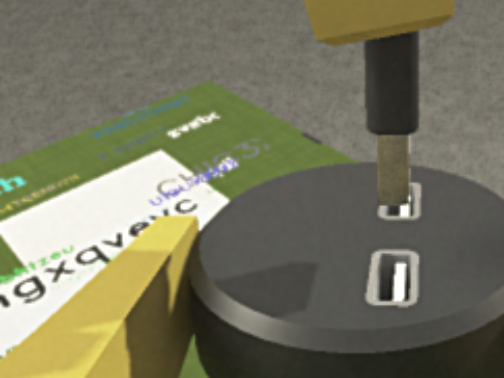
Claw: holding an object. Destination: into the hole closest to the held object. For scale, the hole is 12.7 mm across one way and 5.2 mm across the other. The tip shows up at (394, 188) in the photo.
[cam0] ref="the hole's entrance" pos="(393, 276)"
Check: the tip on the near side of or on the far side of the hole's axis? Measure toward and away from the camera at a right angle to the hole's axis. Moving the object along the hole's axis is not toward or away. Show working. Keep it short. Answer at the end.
Tip at (394, 188), hole at (393, 276)
Gap along the axis ≈ 12.1 mm
Pushed straight in, it lands at (395, 258)
Its miss has a component of 18.2 px to the far side
Scale that way ≈ 3.52 px/mm
Offset = 18.2 / 3.52 = 5.2 mm
Final answer: Far side

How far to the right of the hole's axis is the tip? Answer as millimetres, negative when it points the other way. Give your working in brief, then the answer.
Tip at (394, 188), hole at (393, 276)
Gap along the axis ≈ 12.1 mm
Pushed straight in, it lands at (395, 258)
Its miss has a component of 2.7 px right
Scale that way ≈ 6.41 px/mm
Offset = 2.7 / 6.41 = 0.4 mm
Final answer: 0.4

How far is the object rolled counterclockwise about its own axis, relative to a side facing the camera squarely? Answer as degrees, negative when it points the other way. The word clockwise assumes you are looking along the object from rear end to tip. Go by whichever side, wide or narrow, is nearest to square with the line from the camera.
-2

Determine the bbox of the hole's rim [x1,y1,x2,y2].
[373, 253, 411, 301]

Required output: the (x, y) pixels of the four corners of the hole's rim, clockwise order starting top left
(379, 253), (411, 254), (409, 301), (373, 300)

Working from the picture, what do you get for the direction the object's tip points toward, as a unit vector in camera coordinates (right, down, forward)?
[0.02, 0.97, 0.26]

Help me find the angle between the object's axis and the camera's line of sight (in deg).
65

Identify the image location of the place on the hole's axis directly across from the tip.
(392, 204)

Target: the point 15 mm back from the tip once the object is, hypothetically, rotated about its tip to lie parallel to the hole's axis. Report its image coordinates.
(393, 96)

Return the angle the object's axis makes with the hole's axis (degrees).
0
